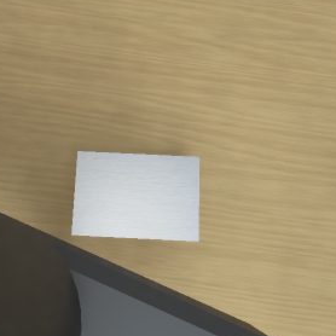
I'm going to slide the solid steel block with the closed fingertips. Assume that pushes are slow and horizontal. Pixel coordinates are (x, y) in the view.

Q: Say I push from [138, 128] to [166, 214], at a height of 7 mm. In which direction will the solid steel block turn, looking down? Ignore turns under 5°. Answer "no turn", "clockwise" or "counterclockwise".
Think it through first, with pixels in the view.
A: In the view, it goes mostly down.
The center of mass is at [135, 197].
The push's line passes right of the center of mass.
Pushing down, right of the center of mass, turns it clockwise.
Answer: clockwise
